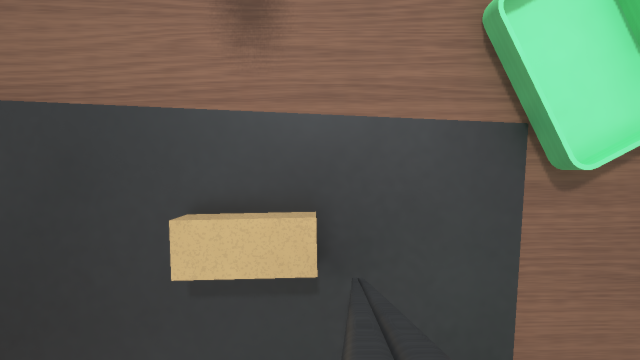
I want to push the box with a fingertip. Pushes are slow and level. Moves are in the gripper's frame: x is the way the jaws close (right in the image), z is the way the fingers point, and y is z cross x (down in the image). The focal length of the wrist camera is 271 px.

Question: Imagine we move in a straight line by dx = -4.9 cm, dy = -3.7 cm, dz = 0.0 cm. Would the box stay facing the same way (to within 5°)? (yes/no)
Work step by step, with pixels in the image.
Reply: The push goes from [357, 284] to [277, 224].
In the image, it goes mostly left.
The center of mass is at [248, 243].
The push's line passes above the center of mass.
Pushing left, above the center of mass, turns it counterclockwise.
Answer: no

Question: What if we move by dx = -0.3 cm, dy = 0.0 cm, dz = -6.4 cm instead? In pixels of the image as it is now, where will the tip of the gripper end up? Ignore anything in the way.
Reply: [374, 355]
